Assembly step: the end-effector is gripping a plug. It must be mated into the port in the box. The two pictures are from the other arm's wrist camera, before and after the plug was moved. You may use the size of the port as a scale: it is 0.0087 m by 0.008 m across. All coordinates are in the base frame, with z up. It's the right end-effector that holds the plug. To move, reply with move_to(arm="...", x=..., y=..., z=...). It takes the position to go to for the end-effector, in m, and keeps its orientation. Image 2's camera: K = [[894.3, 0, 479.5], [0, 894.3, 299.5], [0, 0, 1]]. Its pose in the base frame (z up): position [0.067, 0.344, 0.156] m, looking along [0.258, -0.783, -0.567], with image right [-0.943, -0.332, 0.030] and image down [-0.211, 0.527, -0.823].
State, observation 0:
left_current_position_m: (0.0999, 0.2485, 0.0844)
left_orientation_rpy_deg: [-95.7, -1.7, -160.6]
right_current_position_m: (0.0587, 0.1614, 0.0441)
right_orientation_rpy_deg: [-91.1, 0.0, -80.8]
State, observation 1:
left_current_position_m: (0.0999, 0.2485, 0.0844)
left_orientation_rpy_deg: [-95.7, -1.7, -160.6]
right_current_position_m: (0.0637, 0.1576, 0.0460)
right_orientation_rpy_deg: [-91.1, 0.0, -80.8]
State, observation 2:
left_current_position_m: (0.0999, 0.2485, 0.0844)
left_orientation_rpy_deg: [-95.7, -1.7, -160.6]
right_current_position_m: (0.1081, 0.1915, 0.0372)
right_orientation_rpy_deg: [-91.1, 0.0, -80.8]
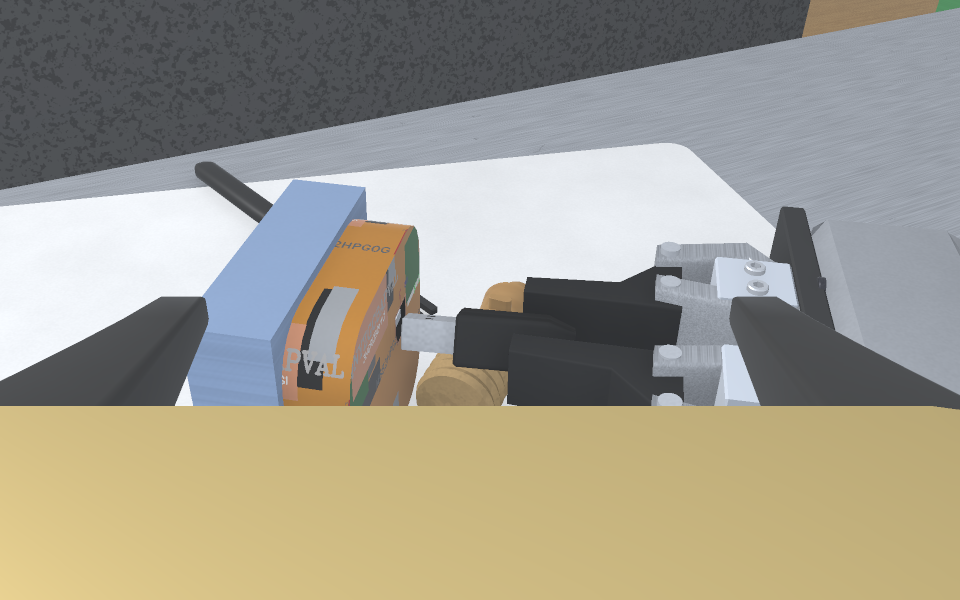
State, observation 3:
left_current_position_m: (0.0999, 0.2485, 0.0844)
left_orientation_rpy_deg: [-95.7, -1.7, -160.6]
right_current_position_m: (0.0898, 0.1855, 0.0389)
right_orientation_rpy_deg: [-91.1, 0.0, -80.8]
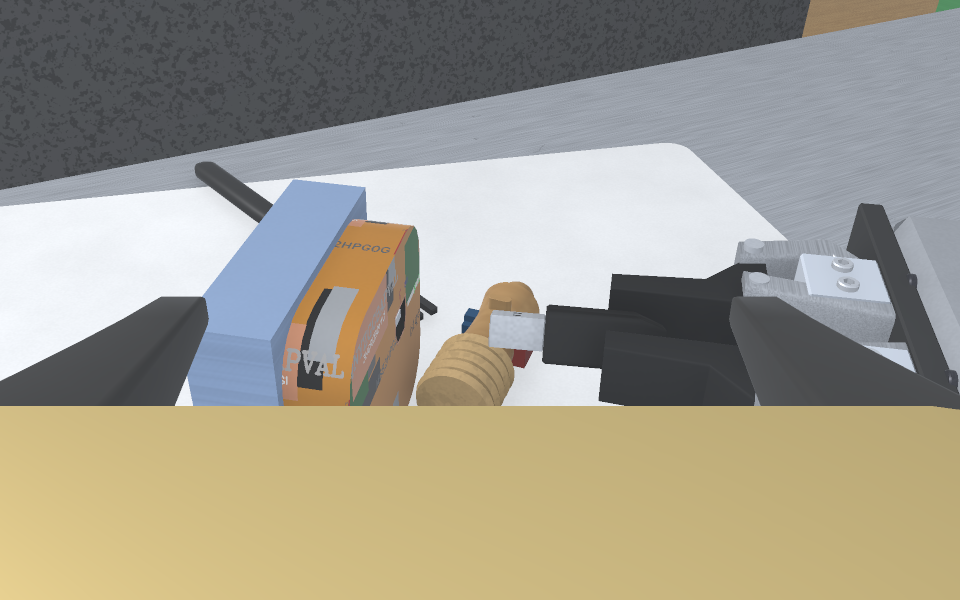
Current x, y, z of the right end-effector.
(0.0898, 0.1855, 0.0389)
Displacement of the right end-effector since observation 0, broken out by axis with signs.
(0.0311, 0.0241, -0.0052)
